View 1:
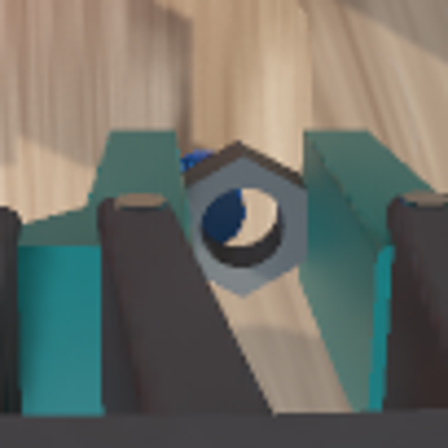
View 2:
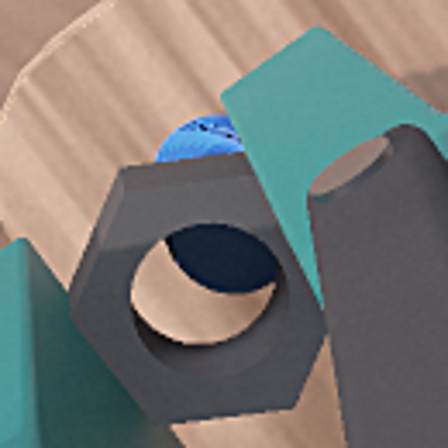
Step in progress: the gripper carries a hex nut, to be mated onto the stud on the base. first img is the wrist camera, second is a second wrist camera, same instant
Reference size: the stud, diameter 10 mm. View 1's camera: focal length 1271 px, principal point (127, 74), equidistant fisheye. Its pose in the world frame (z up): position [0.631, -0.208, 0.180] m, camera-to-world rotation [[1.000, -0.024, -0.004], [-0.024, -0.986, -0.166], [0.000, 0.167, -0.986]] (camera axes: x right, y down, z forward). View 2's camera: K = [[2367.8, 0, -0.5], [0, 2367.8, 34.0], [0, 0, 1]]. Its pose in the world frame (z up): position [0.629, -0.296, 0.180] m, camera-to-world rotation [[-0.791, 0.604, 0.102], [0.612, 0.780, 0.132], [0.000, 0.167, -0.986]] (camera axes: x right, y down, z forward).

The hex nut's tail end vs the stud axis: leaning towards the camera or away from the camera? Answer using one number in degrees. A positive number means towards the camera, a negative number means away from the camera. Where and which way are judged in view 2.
2
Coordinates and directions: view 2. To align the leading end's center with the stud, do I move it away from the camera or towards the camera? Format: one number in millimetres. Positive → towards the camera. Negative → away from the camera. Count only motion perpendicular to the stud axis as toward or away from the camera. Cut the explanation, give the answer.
2
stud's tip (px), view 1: (209, 213)
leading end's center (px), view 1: (237, 208)
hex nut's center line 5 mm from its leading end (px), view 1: (240, 219)
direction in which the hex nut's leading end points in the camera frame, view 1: [0.01, -0.19, 0.98]
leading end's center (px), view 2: (200, 270)
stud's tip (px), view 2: (235, 228)
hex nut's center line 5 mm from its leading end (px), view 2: (205, 287)
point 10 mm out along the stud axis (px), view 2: (250, 266)
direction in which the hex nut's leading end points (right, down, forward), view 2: [0.01, -0.14, 0.99]
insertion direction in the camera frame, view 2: [0.00, -0.17, 0.99]
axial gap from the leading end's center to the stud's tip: 0 mm
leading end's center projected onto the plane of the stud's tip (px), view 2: (199, 268)
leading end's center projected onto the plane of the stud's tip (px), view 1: (237, 207)
